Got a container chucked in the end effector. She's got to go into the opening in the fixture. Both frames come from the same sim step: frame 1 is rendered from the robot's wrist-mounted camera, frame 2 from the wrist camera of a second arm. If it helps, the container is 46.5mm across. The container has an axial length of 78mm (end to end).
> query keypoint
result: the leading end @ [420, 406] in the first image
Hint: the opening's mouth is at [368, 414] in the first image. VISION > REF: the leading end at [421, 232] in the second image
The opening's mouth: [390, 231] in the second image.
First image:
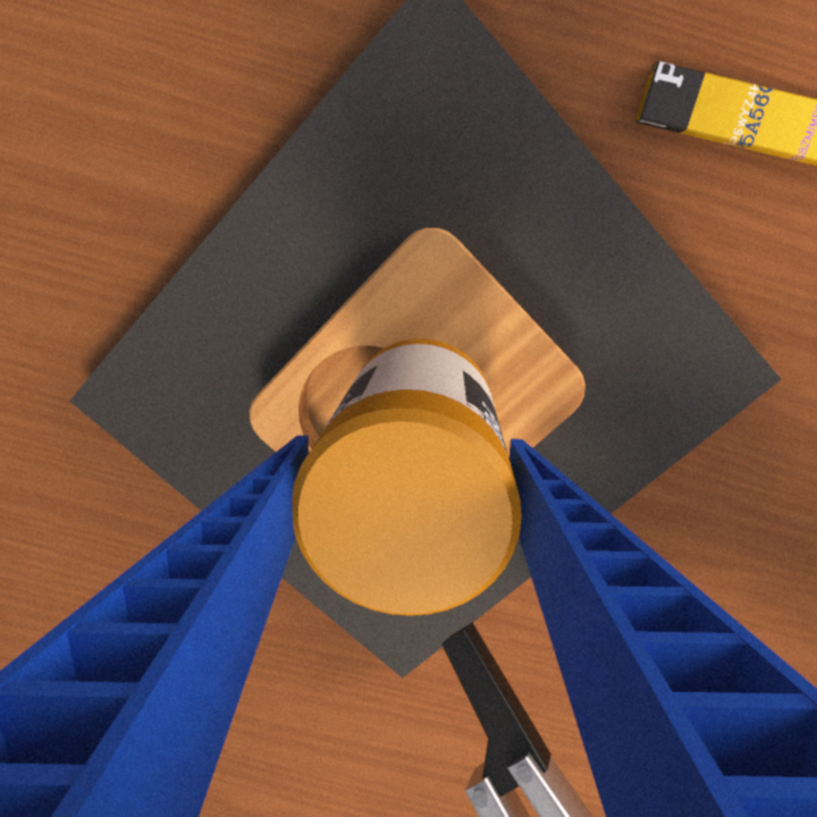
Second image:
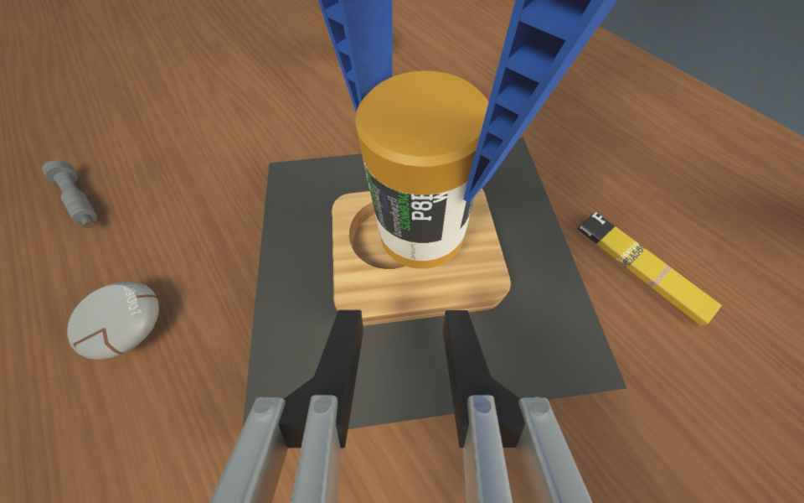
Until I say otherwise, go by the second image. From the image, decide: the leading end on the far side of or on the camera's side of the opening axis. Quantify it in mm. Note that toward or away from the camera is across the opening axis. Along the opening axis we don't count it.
7.2 mm to the camera's side
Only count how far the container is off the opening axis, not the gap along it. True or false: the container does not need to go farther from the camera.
False
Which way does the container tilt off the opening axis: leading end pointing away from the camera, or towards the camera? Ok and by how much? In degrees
1° towards
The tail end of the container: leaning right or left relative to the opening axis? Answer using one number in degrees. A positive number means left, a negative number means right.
1
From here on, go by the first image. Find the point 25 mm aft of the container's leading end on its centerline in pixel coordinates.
[417, 432]
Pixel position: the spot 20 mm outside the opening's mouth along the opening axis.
[361, 434]
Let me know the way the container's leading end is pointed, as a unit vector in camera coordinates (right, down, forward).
[0.06, -0.30, 0.95]
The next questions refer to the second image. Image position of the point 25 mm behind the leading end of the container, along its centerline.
[422, 205]
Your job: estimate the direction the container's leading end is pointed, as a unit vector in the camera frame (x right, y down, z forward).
[0.03, 0.46, 0.89]
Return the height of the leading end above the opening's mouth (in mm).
9.6
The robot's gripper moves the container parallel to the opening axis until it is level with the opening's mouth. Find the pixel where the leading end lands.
[421, 241]
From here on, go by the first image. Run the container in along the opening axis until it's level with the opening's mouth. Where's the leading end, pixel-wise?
[421, 398]
